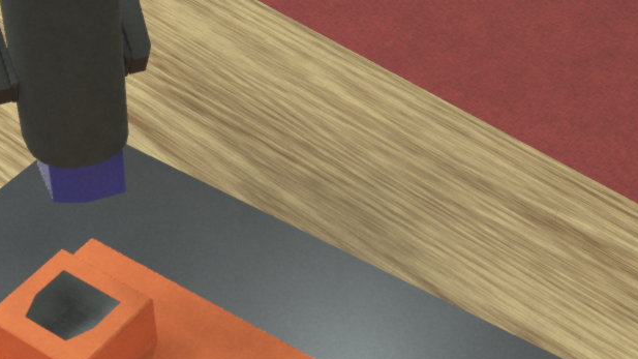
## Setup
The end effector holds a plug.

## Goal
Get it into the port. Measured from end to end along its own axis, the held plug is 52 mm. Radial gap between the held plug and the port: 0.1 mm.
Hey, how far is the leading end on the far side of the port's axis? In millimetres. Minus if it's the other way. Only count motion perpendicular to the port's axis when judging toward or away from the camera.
+16
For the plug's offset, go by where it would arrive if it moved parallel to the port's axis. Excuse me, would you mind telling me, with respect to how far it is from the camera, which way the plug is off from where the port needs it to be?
Too far from the camera
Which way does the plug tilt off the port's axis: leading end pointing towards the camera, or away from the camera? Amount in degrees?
Away, 2°
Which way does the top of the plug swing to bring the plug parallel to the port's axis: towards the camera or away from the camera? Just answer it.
Away
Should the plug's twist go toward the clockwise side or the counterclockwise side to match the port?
counterclockwise
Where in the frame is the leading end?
[79, 176]
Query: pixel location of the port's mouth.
[68, 306]
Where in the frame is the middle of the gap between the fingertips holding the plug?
[72, 80]
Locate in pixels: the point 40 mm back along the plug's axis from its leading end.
[60, 10]
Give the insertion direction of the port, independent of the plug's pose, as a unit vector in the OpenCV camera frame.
[0.00, 0.66, 0.75]
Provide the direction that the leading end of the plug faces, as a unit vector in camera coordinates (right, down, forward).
[-0.04, 0.64, 0.77]
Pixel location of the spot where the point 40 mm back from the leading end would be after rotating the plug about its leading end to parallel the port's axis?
[51, 6]
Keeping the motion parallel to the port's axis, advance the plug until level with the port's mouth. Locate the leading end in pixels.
[91, 246]
